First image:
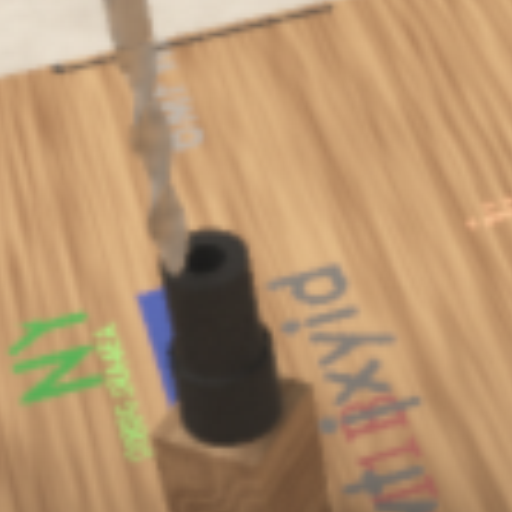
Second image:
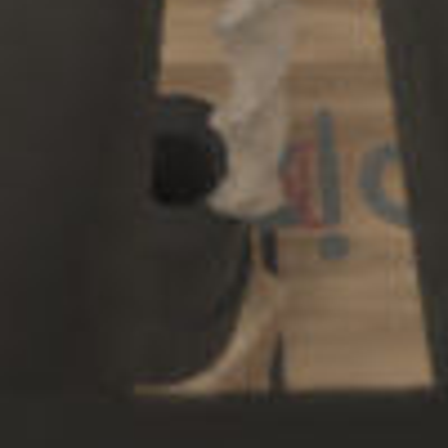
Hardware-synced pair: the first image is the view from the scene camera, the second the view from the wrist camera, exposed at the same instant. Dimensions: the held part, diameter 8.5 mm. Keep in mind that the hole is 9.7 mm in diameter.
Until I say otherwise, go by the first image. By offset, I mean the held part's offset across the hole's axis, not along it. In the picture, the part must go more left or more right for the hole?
More right
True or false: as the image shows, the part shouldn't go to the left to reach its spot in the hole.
True
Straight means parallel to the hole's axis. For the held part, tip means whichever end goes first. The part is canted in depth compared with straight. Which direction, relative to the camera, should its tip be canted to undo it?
Away from the camera
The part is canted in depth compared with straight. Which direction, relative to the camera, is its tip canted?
Toward the camera
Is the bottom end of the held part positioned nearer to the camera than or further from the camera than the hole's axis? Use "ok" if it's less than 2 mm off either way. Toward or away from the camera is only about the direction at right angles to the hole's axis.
nearer
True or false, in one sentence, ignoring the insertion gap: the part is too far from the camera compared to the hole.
False, it is not too far from the camera.
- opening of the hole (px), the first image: (203, 258)
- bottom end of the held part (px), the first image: (174, 263)
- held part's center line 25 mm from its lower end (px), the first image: (156, 166)
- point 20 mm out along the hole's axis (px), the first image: (190, 187)
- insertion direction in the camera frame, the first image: [0.06, 0.78, 0.63]
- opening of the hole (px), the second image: (175, 168)
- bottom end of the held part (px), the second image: (244, 200)
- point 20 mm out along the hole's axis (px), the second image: (186, 96)
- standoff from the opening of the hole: 7.1 mm
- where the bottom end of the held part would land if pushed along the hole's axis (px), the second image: (239, 224)
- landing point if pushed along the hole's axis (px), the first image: (178, 288)
